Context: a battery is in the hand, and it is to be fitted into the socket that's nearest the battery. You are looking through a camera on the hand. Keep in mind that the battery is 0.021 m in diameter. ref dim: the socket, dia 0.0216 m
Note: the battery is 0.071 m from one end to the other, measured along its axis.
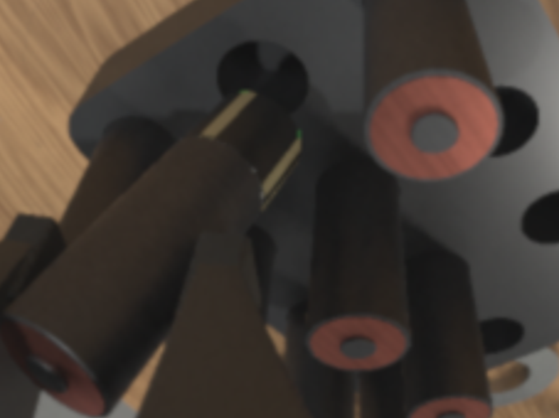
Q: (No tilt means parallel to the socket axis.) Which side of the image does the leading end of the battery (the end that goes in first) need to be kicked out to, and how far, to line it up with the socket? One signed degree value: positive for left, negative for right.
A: 19°

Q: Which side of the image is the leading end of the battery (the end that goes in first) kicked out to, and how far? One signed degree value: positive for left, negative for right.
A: -19°

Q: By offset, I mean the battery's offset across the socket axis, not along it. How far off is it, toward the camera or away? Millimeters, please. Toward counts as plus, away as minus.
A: -4.8 mm

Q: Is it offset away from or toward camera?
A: Away

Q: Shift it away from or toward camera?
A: Toward

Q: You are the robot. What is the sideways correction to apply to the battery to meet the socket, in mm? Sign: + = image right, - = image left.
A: -1.5 mm

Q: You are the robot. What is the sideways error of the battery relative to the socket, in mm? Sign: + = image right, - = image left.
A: +1.5 mm

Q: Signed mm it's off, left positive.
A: -1.5 mm
